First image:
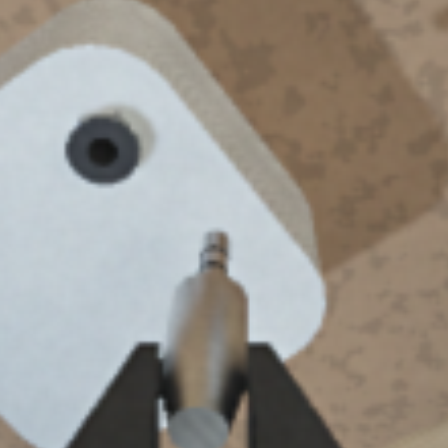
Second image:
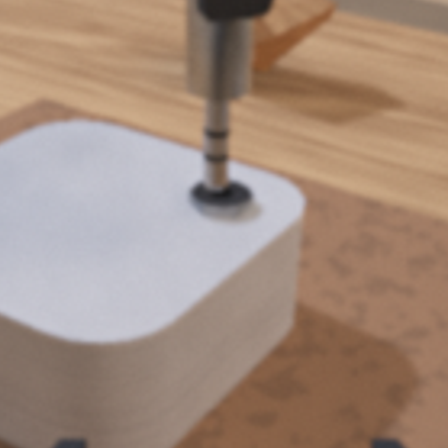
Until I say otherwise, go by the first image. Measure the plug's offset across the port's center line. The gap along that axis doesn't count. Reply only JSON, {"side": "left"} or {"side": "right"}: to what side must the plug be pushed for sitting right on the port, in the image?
{"side": "left"}
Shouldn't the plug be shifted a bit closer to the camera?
Yes
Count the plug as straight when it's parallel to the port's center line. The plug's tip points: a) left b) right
b
